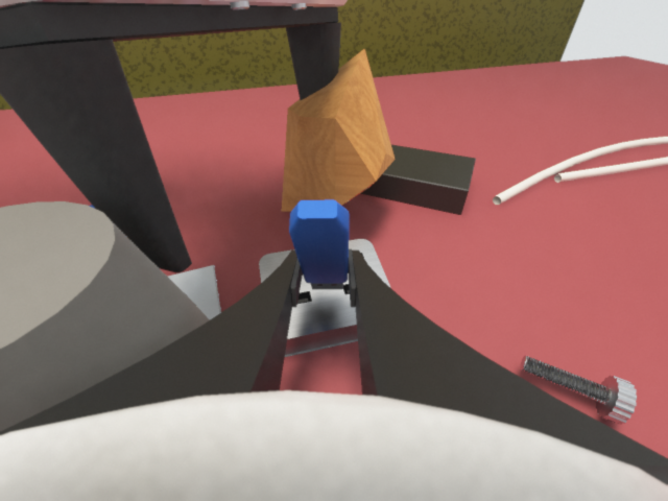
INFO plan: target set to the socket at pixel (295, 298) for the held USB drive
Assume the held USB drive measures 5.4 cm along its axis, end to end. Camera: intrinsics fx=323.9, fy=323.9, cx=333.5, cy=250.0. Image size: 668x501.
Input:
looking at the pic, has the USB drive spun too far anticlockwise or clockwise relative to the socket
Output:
clockwise
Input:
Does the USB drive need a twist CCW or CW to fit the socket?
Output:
It needs a 14° twist CCW.
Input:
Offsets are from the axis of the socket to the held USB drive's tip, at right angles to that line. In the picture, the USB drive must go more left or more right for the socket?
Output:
More left
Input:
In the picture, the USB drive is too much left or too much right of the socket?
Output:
Too much right
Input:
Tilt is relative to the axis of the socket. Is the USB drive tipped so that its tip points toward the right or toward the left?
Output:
Its tip points toward the right.
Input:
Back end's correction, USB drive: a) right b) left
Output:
a
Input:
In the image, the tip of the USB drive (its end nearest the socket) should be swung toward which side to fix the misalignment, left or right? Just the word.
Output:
left
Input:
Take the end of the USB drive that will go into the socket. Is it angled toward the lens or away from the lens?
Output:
Away from the lens
